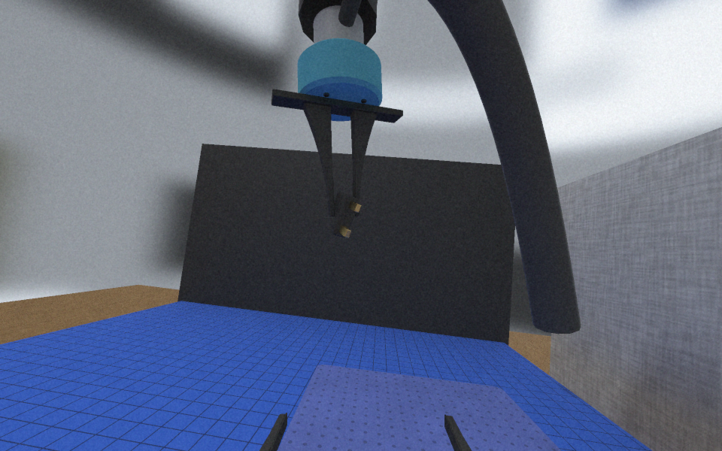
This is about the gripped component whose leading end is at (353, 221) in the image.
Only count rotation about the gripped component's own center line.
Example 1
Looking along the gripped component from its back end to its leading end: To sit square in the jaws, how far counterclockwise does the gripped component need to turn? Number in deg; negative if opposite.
-19
